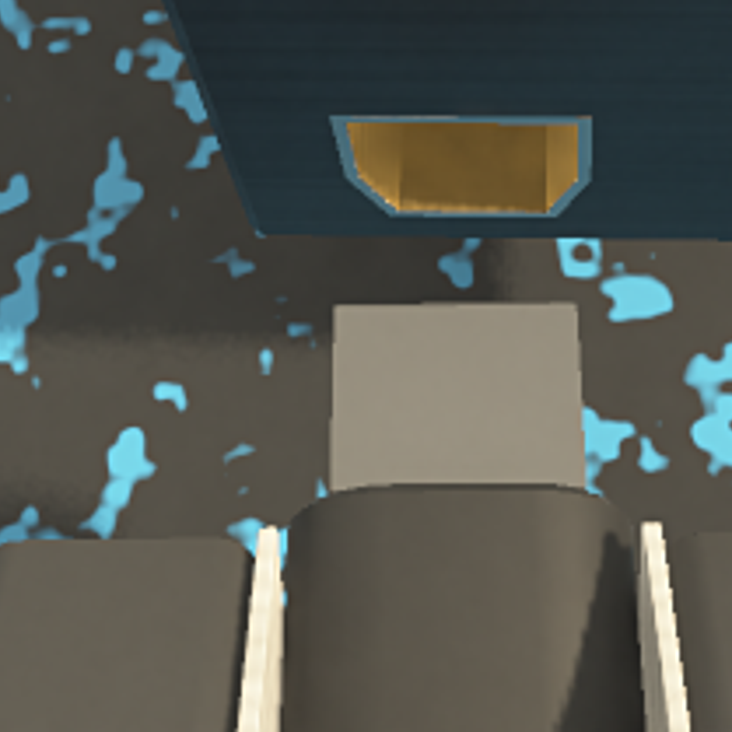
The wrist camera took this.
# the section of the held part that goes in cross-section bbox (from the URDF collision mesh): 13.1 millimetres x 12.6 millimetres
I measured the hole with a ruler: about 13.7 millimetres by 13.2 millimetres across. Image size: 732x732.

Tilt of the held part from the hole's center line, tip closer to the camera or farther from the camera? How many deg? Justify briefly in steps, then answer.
If it were straight, the held part would be seen about 73° from end-on
It's seen about 65° from end-on
Its rear end leans 73 - 65 = 8° closer to the camera, so its tip points farther from the camera
So: 8 deg farther
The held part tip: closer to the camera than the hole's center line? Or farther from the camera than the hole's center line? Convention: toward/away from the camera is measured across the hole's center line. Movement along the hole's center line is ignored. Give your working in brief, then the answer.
Tip at (456, 355), hole at (466, 169)
Gap along the axis ≈ 12.7 mm
Pushed straight in, it lands at (462, 140)
Its miss has a component of 28.3 px closer to the camera
Scale that way ≈ 6.69 px/mm
Offset = 28.3 / 6.69 = 4.2 mm
So: Closer
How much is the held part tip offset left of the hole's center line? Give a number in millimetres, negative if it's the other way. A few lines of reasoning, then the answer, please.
Tip at (456, 355), hole at (466, 169)
Gap along the axis ≈ 12.7 mm
Pushed straight in, it lands at (462, 140)
Its miss has a component of 4.8 px left
Scale that way ≈ 17.0 px/mm
Offset = 4.8 / 17.0 = 0.3 mm
So: +0.3
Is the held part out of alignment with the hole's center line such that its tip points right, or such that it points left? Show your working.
Tip at (456, 355)
10 mm back along its center line: (459, 536)
If it were straight, that would be at (450, 543)
The difference has a component of 8.6 px right
At about 19.33 px/mm, that's 8.6 / 19.33 = 0.4 mm
Its rear end leans asin(0.4 / 10) = 2° that way, so its tip points left
So: Left
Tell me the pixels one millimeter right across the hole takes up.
16.7
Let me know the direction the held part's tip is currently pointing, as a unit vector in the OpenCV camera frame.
[0.00, -0.79, 0.62]
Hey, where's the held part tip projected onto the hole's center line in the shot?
(460, 378)
